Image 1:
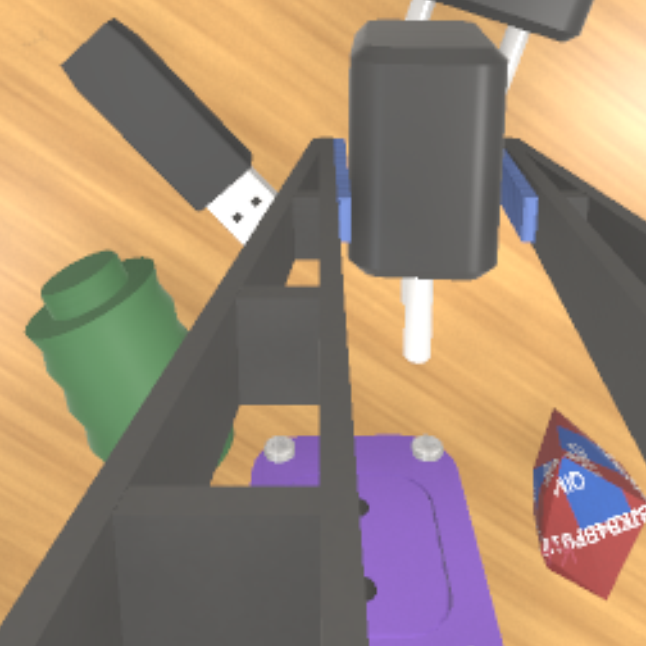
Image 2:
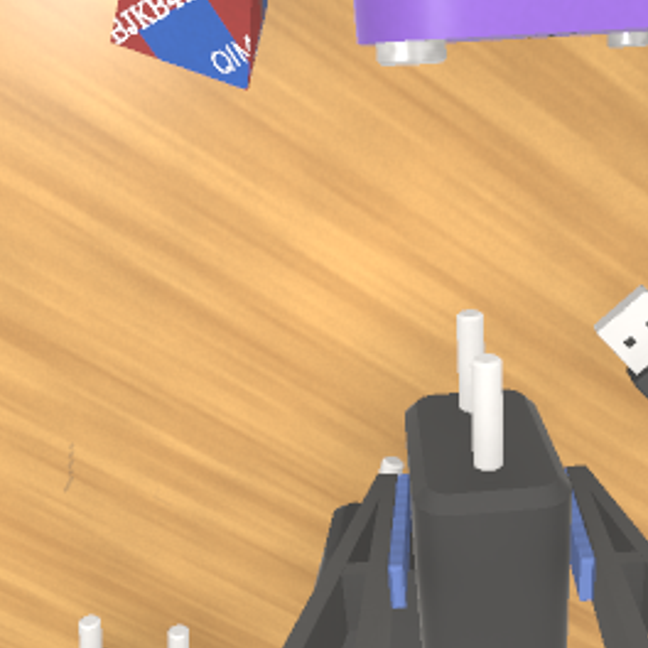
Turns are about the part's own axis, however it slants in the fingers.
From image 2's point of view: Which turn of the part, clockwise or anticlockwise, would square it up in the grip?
clockwise
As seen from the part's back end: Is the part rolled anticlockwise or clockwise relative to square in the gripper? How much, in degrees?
clockwise, 5°
